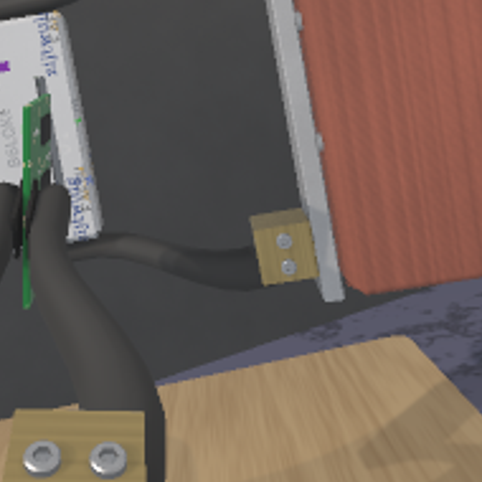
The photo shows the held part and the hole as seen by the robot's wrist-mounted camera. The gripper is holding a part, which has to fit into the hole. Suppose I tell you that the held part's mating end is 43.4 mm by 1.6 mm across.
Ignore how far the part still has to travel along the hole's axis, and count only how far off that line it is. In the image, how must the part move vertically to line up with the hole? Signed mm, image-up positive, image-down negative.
+3.8 mm
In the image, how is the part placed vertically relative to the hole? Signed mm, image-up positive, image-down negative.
-3.8 mm
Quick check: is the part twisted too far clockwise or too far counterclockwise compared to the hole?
clockwise
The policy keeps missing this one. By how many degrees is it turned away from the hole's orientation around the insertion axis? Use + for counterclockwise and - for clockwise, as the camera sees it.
-11°
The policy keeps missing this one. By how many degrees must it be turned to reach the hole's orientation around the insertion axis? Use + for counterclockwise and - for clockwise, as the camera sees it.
11°
